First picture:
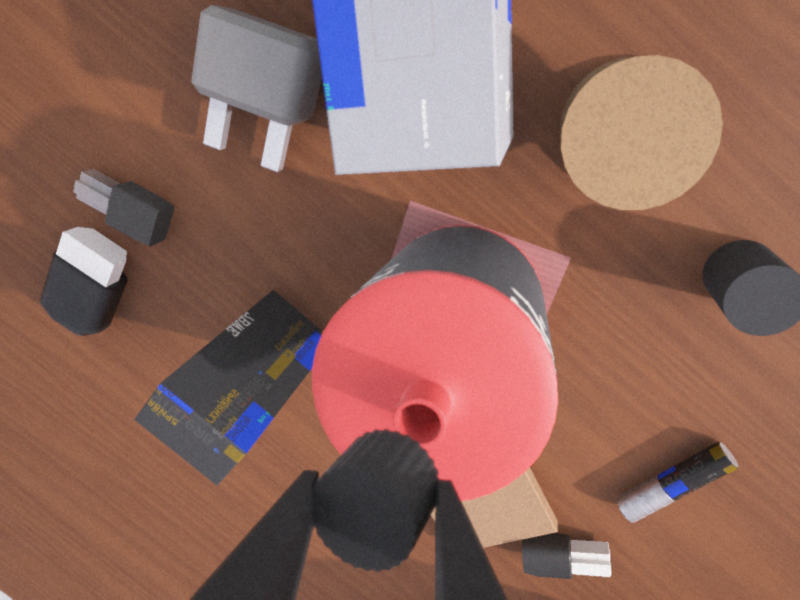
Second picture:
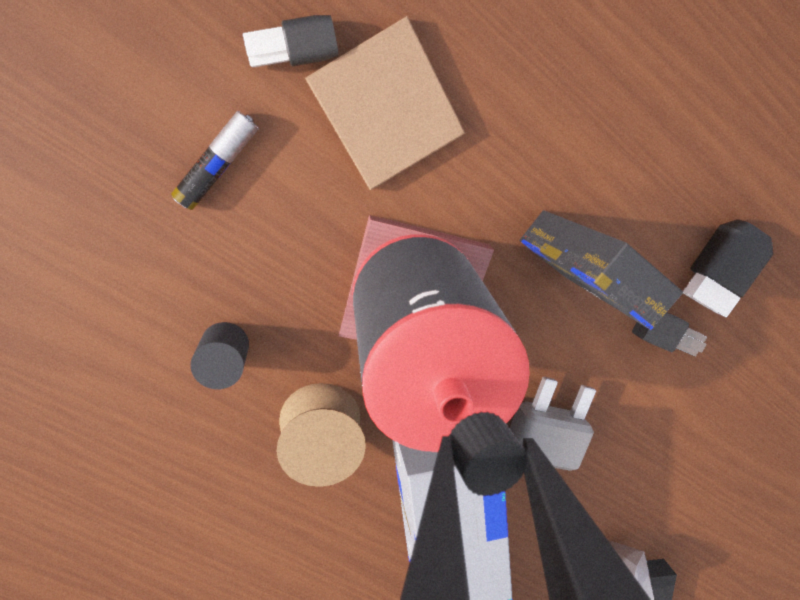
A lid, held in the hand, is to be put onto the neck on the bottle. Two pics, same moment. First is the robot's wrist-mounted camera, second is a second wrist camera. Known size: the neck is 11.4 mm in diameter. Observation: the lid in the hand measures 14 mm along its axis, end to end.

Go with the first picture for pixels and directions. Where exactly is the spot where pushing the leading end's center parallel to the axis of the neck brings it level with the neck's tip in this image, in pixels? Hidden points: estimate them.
(408, 431)
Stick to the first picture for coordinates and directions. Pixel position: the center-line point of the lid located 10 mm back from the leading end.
(369, 507)
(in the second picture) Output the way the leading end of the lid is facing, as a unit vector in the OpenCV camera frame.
[-0.28, -0.42, 0.87]
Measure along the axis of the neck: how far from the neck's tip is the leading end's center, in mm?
17 mm
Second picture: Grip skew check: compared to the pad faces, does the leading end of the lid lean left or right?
left
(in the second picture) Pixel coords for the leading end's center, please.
(476, 438)
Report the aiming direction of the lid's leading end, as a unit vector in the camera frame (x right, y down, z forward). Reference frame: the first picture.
[0.35, -0.24, 0.91]
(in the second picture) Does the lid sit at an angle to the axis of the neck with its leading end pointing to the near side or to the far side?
near side
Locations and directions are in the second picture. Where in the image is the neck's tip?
(456, 409)
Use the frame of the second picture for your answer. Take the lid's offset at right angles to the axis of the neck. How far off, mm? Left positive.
-3 mm
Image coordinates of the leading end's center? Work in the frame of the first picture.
(391, 476)
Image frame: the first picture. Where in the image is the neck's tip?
(419, 424)
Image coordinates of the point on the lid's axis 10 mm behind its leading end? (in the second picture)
(490, 460)
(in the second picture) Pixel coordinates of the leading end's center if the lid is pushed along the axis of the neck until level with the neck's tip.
(463, 404)
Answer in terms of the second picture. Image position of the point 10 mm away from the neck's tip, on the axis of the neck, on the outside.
(463, 428)
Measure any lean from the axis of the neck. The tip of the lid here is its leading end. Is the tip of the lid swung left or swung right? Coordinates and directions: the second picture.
It's swung left.
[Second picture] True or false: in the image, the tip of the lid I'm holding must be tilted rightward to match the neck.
True
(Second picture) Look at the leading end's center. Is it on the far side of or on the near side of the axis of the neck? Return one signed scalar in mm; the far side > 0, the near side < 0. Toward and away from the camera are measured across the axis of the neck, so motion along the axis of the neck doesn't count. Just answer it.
-1
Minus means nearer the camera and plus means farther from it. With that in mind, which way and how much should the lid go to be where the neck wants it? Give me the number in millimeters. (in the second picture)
+1 mm
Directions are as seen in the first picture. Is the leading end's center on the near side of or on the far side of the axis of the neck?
far side
